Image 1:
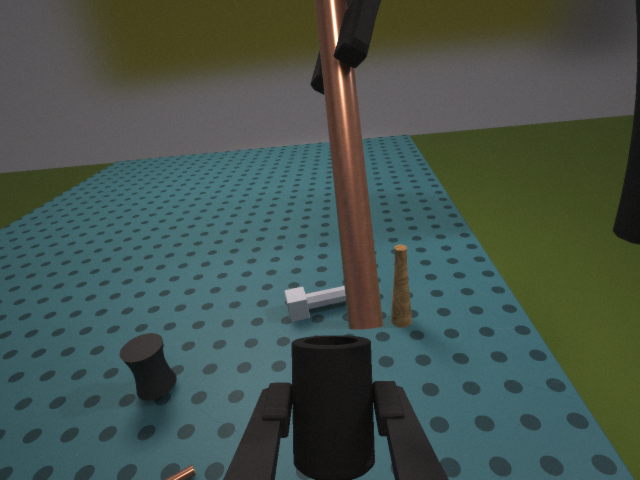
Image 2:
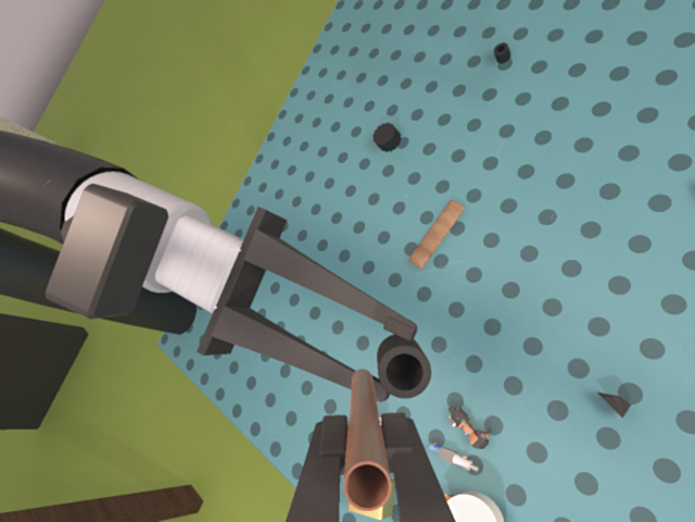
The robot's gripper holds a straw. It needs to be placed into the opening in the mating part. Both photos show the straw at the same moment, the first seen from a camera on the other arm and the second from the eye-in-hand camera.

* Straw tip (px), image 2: x=362, y=379
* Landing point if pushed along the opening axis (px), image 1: x=366, y=349
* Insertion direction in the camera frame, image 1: [0.02, 0.99, -0.10]
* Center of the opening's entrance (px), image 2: x=404, y=372
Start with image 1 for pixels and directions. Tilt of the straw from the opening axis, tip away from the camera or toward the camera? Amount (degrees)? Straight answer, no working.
Away, 0.4°
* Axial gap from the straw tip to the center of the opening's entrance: 6 mm
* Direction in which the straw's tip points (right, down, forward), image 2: [0.03, 0.09, 1.00]
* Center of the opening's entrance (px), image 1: x=331, y=340
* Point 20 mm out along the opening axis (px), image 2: x=408, y=384
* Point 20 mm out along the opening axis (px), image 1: x=329, y=272
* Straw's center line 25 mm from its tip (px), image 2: x=362, y=392
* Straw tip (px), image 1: x=366, y=326
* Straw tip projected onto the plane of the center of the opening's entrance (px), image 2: x=362, y=376
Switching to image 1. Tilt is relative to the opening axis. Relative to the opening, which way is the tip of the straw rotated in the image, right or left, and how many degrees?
Right, 4.3 degrees
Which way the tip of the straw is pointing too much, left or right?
It points too much to the right.
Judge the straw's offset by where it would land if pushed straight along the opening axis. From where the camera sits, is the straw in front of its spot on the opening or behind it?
in front
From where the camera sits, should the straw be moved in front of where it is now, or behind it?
behind
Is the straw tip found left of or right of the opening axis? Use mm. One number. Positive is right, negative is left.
10
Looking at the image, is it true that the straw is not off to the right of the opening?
No
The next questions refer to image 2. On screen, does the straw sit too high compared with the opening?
No
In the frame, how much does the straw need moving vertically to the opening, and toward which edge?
2 mm, toward the top edge
